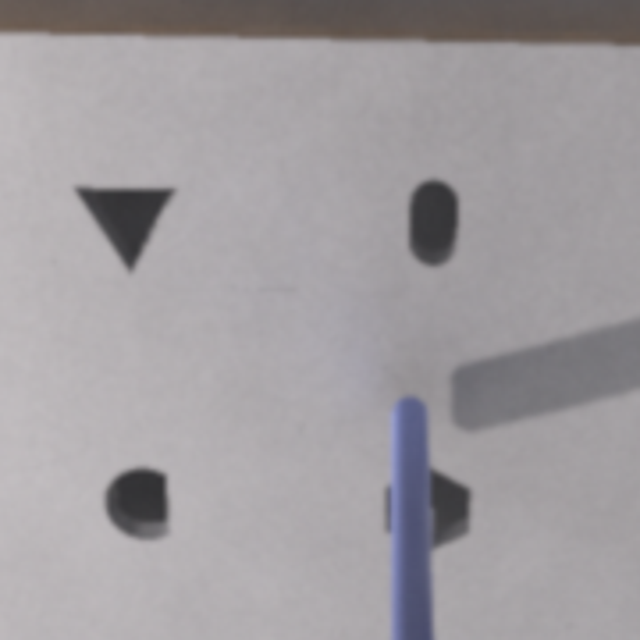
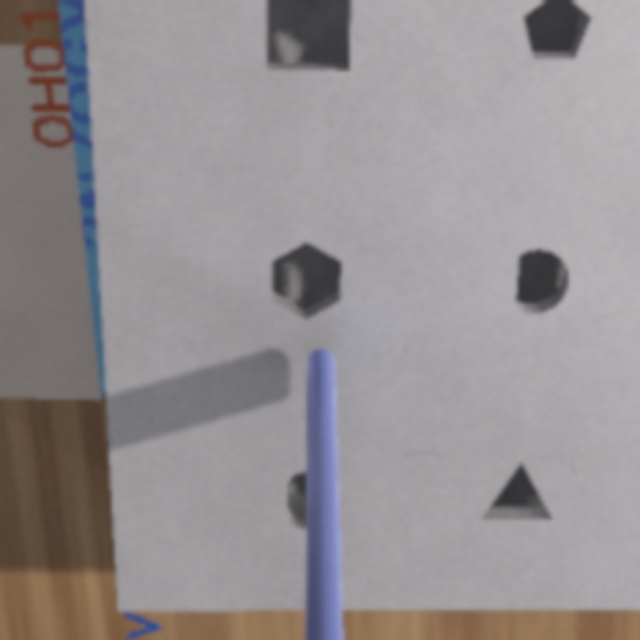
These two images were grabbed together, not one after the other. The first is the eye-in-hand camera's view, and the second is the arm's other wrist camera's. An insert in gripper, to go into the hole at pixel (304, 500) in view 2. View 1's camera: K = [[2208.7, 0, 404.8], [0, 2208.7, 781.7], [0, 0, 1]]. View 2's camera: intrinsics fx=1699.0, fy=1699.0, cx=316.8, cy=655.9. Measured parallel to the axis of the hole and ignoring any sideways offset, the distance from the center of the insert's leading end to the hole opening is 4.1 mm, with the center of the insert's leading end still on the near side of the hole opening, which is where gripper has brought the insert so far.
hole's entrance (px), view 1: (433, 223)
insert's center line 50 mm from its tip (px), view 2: (323, 591)

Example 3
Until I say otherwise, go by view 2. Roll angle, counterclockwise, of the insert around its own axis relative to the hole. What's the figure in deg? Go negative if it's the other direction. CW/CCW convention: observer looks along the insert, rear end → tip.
1
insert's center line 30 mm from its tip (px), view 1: (412, 585)
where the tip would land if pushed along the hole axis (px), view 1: (411, 412)
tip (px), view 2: (320, 376)
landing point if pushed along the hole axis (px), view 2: (320, 363)
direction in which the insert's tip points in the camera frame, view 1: [0.00, -0.55, 0.84]
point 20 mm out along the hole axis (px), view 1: (431, 314)

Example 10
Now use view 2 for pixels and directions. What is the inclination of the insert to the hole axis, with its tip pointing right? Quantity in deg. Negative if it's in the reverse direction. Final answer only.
1

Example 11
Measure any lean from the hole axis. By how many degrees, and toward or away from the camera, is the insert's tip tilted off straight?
2 degrees, toward the camera.

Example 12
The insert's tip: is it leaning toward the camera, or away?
toward

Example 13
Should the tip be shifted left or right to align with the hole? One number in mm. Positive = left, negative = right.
3

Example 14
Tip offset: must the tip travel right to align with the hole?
no

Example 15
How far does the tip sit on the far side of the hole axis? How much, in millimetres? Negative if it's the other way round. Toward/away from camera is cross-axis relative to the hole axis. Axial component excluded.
-18

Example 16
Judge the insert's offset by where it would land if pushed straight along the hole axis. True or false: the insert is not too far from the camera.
True
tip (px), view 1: (410, 432)
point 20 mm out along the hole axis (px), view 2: (307, 575)
